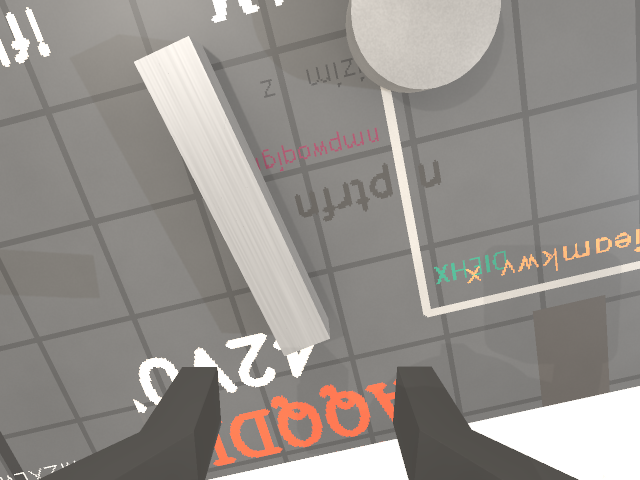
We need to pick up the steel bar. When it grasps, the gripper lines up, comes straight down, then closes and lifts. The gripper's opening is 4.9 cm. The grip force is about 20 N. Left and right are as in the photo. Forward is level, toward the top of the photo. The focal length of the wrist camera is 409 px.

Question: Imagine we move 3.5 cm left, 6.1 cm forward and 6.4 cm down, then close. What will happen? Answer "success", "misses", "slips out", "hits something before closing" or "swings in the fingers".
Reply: success
